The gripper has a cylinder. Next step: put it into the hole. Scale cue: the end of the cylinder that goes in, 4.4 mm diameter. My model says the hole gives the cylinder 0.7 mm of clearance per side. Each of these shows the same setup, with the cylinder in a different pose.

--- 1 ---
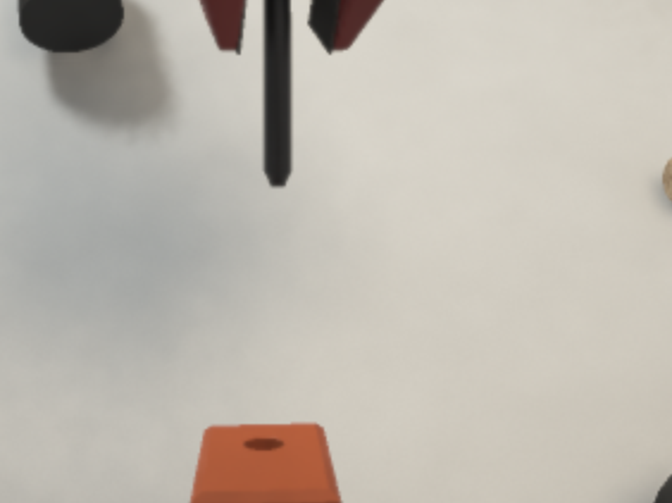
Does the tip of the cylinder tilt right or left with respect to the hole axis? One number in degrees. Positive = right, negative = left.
-1
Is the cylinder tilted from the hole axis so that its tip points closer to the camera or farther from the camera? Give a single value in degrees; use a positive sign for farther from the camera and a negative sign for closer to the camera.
-1
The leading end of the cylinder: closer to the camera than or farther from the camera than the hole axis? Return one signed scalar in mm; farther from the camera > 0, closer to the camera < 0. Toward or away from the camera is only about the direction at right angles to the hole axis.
9

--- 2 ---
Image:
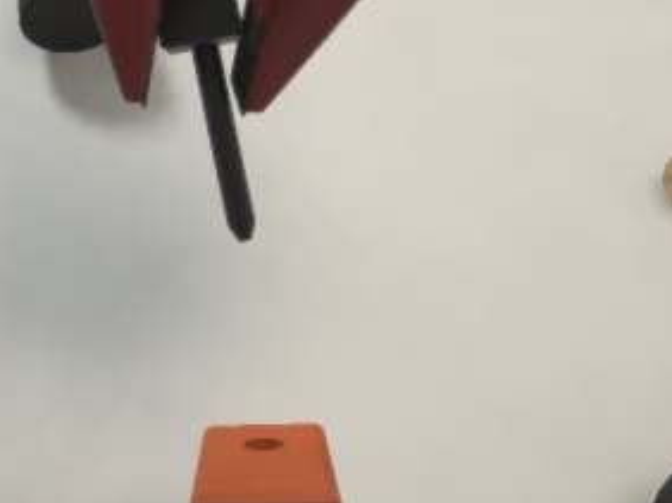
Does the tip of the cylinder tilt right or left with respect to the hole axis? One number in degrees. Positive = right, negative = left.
10
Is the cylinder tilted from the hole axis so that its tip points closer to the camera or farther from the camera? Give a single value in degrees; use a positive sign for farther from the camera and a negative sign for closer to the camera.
2
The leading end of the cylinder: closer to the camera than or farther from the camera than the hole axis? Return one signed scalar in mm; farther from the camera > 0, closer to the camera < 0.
10

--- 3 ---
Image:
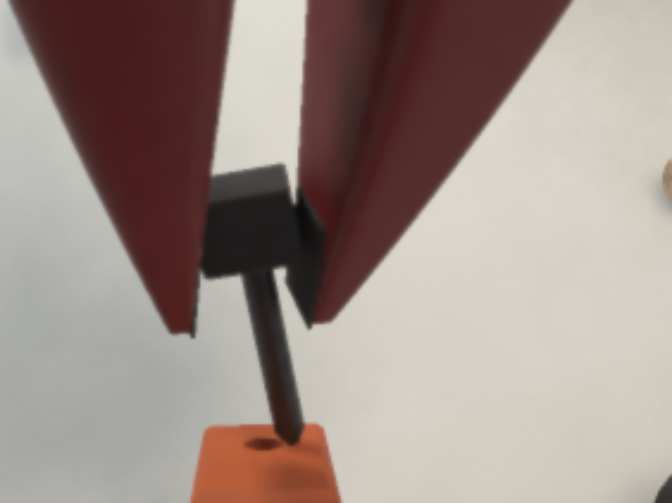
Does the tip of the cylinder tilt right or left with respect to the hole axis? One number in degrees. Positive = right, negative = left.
9
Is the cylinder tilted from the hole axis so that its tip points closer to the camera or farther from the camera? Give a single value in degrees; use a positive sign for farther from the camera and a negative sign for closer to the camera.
15
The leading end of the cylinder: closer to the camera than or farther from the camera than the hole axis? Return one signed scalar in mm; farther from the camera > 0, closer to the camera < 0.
-1

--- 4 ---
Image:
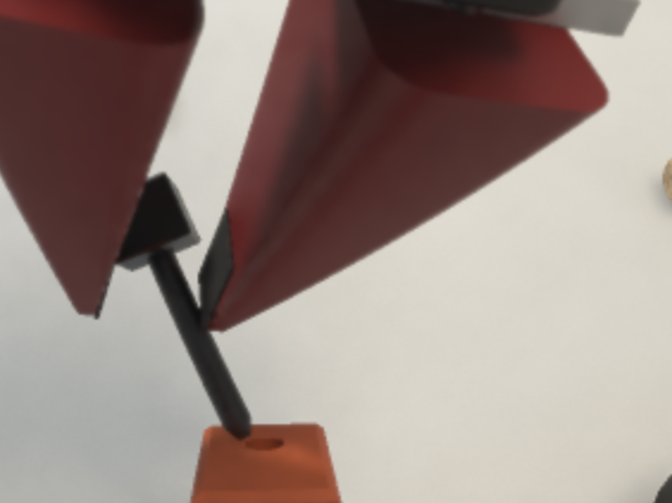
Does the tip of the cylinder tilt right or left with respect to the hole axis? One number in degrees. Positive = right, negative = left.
23
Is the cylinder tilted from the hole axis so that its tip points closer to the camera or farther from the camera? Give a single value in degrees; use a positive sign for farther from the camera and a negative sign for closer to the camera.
-15
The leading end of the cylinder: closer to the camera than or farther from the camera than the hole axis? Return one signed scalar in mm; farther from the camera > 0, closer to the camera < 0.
1

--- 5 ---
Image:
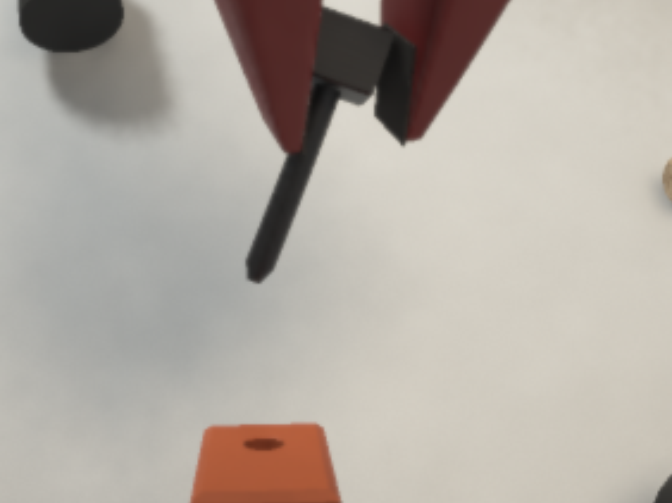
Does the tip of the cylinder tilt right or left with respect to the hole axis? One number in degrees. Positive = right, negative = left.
-22
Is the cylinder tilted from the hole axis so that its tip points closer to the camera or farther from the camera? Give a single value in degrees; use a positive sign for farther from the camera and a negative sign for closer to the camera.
-5
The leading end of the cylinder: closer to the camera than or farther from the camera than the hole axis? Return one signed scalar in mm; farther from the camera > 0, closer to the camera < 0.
4

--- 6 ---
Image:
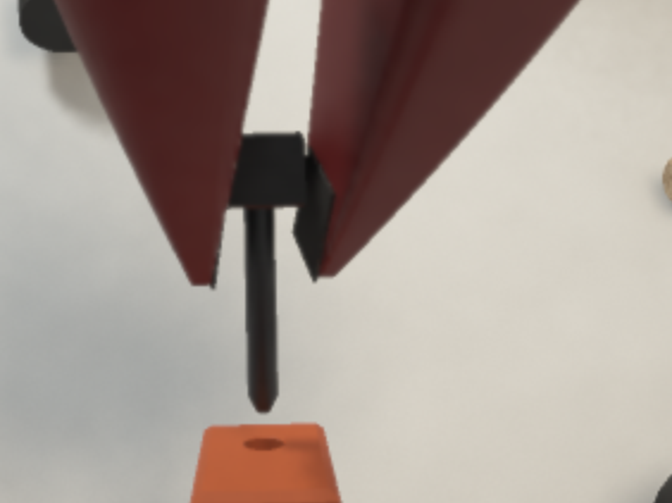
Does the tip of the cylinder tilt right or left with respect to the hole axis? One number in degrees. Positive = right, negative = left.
0
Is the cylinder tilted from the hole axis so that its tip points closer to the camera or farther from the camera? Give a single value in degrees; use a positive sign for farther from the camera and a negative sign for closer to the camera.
0
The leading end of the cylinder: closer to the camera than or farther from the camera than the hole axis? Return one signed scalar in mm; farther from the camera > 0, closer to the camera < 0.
0

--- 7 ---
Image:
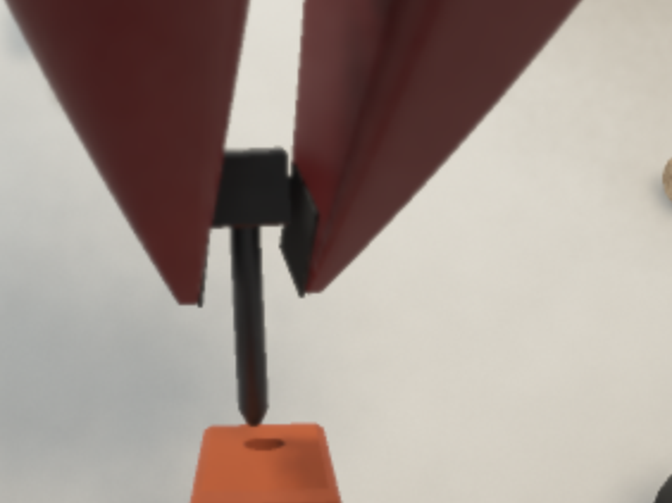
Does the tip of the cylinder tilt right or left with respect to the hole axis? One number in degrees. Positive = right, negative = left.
1
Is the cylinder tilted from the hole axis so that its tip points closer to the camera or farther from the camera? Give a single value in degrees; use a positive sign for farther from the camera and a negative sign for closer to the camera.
2
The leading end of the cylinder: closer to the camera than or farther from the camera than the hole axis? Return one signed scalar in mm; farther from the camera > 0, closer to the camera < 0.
1

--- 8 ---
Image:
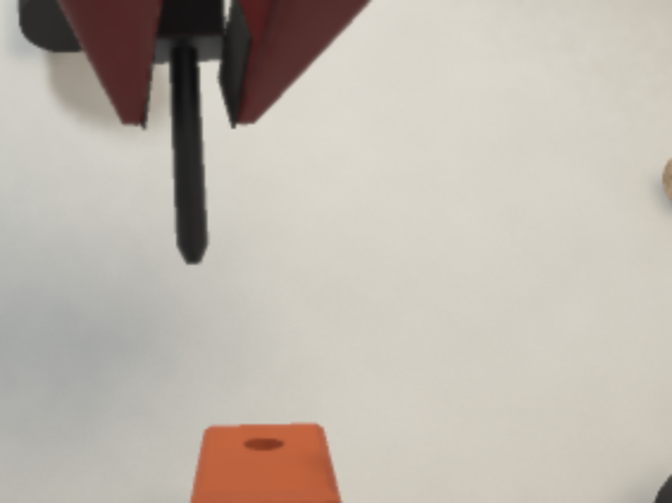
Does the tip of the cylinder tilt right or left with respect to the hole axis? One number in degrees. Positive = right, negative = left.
2
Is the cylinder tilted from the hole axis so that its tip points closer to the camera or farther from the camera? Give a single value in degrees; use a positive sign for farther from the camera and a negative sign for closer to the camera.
-12
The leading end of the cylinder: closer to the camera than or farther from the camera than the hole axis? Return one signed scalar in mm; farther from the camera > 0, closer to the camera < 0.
-5
